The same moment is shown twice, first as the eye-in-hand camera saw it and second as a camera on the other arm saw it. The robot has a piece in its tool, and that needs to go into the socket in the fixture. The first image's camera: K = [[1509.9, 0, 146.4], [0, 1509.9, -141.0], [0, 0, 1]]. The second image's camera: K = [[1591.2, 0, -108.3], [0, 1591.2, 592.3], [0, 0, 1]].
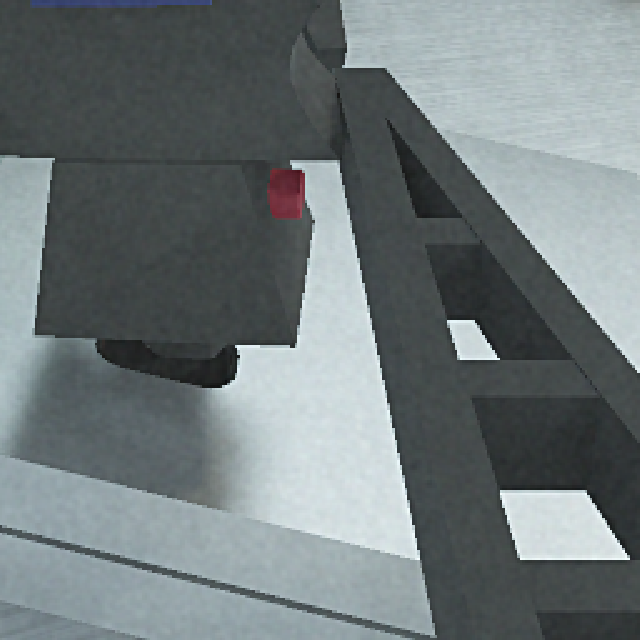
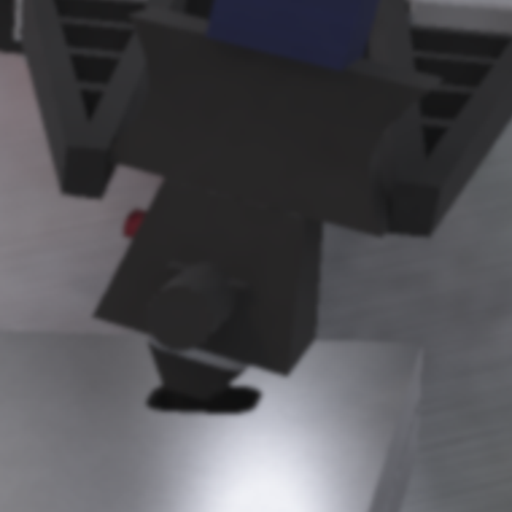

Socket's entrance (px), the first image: x=167, y=348
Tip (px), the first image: x=188, y=343
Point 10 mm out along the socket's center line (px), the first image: x=191, y=233
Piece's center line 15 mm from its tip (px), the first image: x=165, y=175
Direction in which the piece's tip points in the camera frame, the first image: [0.12, 0.91, 0.40]
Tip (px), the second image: x=188, y=389
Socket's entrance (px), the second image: x=203, y=398
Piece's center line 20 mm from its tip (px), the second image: x=247, y=181
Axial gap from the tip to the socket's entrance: 1 mm
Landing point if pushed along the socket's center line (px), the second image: x=189, y=398
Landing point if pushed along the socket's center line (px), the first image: x=186, y=352

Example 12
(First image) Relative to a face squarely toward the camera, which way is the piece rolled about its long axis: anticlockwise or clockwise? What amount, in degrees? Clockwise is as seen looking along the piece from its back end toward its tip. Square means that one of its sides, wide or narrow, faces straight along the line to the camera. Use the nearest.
15 deg clockwise

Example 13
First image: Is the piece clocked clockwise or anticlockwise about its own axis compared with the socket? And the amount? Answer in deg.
2 deg clockwise

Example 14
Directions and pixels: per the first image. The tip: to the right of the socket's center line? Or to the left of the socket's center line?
Right

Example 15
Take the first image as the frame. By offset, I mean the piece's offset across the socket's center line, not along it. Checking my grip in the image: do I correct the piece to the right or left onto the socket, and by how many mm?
Left, 1 mm

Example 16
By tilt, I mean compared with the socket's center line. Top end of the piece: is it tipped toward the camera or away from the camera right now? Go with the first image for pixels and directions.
toward

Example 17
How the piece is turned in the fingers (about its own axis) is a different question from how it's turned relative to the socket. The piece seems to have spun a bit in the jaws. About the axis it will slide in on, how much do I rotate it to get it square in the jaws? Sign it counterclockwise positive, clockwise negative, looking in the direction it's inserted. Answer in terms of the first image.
11°

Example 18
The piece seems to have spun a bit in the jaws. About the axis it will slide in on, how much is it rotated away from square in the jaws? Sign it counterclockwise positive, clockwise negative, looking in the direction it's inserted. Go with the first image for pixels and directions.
-11°
